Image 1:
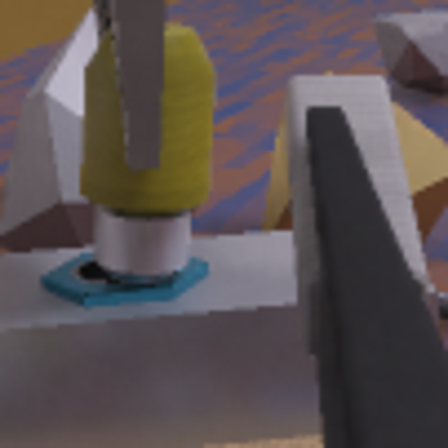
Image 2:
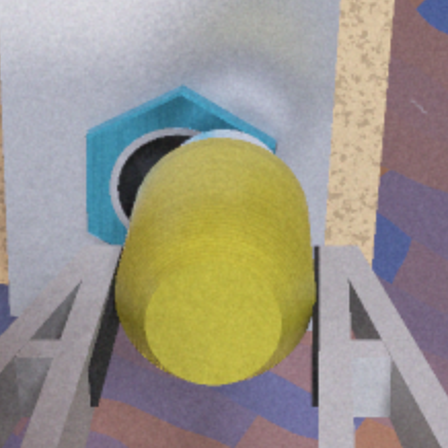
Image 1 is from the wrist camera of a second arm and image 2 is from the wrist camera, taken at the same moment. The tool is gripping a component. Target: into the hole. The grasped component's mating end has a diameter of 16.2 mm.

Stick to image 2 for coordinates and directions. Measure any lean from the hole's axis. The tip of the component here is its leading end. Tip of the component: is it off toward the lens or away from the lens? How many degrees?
Away from the lens, 6.2°

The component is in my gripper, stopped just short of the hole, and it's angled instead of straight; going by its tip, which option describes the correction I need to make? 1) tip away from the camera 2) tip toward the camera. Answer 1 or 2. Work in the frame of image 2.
2

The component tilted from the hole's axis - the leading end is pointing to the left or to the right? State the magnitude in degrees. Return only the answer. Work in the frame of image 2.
1.3° left

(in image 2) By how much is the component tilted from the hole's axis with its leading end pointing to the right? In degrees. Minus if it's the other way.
-1.3

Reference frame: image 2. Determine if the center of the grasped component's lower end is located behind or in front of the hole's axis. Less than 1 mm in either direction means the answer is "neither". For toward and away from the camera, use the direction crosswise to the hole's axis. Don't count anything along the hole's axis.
in front

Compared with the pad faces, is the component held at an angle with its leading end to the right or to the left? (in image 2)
left
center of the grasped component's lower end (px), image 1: [140, 272]
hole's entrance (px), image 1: [125, 268]
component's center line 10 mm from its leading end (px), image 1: [143, 215]
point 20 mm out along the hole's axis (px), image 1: [118, 155]
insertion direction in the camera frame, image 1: [0.06, 1.00, 0.07]
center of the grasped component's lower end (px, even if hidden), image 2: [224, 180]
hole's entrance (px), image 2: [179, 191]
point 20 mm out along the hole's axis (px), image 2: [163, 265]
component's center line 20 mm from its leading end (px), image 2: [219, 239]
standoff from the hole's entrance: 1 mm
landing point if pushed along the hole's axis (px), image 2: [224, 177]
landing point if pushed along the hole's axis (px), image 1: [141, 277]
